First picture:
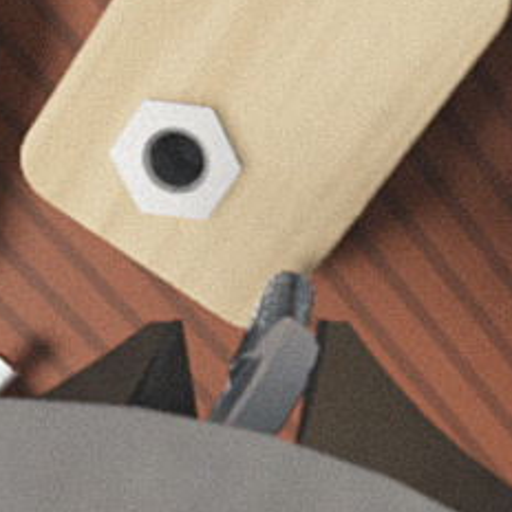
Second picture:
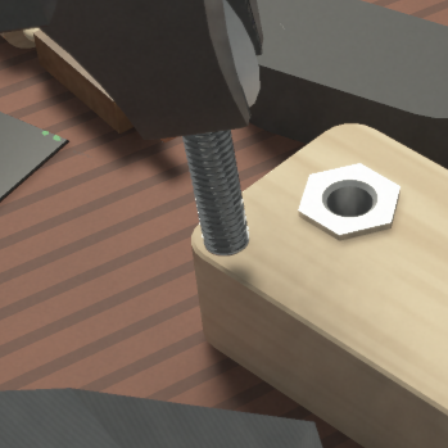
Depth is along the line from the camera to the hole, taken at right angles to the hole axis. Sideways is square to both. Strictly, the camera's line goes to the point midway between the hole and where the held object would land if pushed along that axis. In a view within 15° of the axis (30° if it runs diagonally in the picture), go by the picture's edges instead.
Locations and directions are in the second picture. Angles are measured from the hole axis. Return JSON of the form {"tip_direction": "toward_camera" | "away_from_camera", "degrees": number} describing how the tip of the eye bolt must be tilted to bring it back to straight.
{"tip_direction": "away_from_camera", "degrees": 4}
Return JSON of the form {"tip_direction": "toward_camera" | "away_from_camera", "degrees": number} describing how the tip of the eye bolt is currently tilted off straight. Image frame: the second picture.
{"tip_direction": "toward_camera", "degrees": 4}
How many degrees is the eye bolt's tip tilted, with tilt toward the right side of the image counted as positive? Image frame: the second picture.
4°
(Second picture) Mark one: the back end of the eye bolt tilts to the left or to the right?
left
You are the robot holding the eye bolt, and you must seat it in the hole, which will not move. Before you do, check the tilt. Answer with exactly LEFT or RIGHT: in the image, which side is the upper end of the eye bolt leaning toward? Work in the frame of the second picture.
LEFT
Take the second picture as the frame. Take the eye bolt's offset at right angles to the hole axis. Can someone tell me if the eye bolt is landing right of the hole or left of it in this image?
It's landing left of it.
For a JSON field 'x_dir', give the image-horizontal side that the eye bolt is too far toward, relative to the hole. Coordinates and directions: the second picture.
left
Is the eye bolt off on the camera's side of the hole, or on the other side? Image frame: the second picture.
the camera's side
